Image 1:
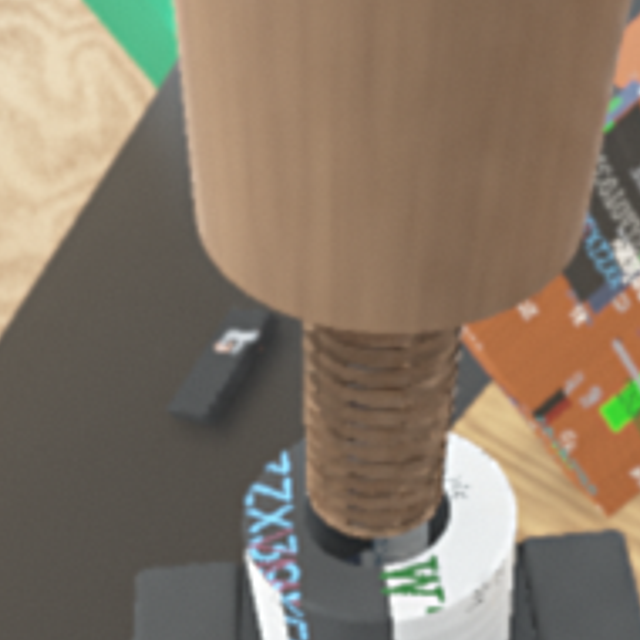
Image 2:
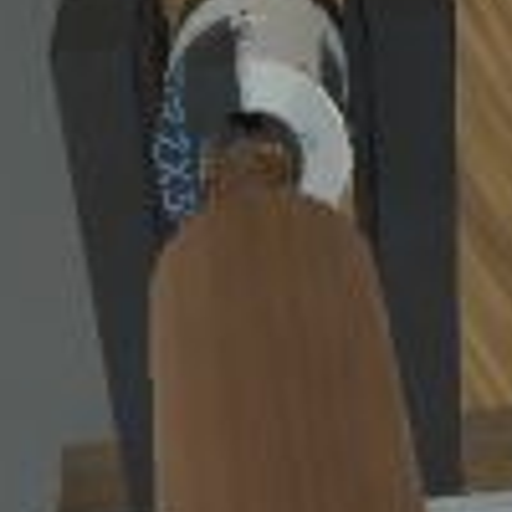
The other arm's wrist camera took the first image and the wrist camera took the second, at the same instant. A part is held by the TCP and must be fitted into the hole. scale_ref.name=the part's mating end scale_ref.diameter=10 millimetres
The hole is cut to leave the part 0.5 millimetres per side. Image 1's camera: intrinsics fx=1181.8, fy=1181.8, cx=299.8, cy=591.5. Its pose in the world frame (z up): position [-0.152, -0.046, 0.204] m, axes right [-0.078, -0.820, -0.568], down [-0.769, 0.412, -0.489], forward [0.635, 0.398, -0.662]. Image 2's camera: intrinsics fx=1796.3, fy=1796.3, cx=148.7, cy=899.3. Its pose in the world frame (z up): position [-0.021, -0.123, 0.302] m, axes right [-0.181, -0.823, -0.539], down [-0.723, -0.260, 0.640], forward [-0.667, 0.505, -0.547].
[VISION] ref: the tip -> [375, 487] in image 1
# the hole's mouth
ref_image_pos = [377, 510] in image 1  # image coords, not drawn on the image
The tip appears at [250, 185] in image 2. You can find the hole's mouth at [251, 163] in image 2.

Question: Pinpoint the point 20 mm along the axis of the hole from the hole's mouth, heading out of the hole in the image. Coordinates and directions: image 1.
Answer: [362, 287]
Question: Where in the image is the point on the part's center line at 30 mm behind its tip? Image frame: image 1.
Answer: [394, 99]
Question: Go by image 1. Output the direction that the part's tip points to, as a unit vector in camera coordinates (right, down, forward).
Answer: [0.02, 0.59, 0.81]
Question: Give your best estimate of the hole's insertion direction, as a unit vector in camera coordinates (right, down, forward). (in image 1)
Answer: [0.10, 0.63, 0.77]
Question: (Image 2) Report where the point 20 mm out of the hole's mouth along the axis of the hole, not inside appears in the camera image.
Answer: [245, 245]
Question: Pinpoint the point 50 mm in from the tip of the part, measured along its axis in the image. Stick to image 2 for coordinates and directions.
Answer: [282, 454]
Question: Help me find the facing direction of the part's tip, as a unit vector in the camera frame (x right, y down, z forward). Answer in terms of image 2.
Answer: [-0.01, -0.72, 0.69]
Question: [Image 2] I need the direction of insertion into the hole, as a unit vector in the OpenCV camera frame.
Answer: [0.07, -0.69, 0.72]
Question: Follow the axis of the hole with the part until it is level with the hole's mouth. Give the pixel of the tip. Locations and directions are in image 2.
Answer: [251, 172]
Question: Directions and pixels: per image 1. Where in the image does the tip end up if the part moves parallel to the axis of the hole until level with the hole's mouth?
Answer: [377, 519]
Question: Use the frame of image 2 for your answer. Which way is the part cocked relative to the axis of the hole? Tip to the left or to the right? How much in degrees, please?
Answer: Left, 5°
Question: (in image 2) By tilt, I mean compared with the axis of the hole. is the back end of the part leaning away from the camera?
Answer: yes
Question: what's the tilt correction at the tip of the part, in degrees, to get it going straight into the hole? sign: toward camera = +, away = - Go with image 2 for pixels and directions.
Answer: -3°
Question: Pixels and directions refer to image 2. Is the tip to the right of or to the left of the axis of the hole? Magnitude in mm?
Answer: Right, 0.1 mm
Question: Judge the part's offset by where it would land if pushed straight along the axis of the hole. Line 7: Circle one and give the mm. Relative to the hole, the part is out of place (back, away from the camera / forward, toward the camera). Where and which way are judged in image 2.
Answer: Back, away from the camera, 0.9 mm
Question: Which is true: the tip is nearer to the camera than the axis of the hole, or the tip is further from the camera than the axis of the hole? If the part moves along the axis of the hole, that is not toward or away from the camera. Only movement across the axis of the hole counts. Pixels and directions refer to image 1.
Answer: Nearer
